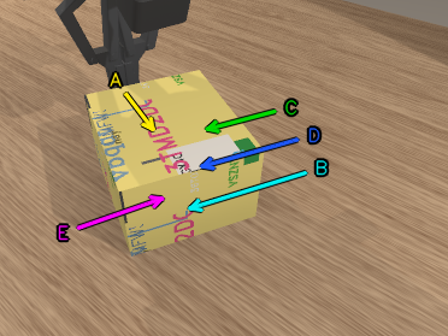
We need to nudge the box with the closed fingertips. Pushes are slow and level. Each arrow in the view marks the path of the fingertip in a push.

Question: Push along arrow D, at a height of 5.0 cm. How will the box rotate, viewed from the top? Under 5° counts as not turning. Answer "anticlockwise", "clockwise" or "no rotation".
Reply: clockwise
